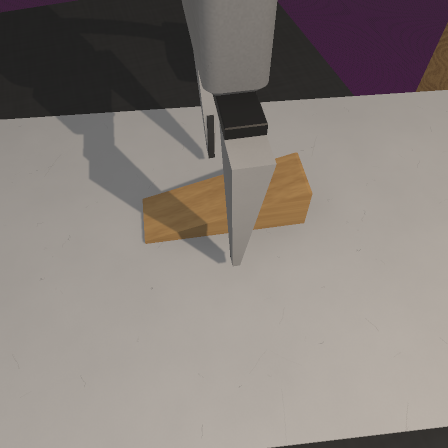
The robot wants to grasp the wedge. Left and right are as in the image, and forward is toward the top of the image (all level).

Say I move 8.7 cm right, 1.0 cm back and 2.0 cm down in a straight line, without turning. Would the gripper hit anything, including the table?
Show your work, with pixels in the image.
Path of the gripper's tip: [221, 202] to [345, 231]
Height above the table: 1.0 cm to -0.9 cm
After 4.8 cm, a finger hits the table at [310, 271].
Answer: Yes
